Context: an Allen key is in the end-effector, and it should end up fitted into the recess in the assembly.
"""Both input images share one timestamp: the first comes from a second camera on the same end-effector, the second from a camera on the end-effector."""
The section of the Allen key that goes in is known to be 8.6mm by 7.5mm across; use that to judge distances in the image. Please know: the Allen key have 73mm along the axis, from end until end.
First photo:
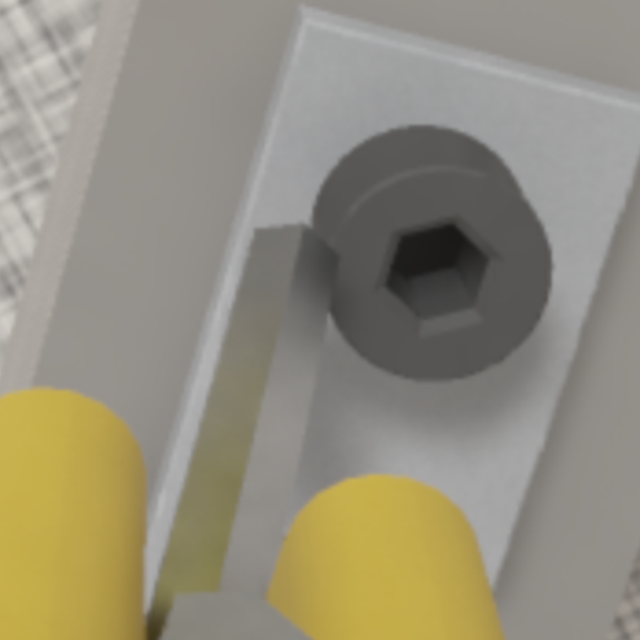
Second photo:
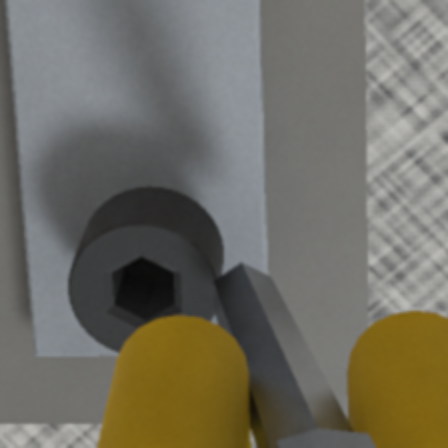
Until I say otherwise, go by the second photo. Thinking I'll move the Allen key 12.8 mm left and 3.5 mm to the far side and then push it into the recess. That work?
Not yet. Tilt the Allen key's back end 5.9 deg left and 16.4 deg to the far side, pivoting on its tip. Then make that move, and push it straight in.

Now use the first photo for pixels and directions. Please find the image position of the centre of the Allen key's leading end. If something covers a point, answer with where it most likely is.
[291, 259]

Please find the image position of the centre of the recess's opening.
[438, 276]

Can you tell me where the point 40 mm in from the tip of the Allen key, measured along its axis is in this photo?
[212, 590]

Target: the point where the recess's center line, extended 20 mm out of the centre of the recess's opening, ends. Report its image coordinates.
[481, 377]

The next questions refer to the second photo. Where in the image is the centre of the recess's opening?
[142, 292]

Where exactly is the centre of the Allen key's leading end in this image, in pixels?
[242, 294]

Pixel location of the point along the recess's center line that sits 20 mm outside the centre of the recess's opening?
[121, 375]

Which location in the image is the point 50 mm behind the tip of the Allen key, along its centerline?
[296, 422]

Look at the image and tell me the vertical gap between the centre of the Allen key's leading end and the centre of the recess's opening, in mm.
2.5 mm

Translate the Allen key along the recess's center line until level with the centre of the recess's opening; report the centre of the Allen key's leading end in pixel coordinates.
[243, 285]

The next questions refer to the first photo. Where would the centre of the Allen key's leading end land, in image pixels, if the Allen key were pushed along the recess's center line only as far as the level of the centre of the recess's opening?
[288, 248]
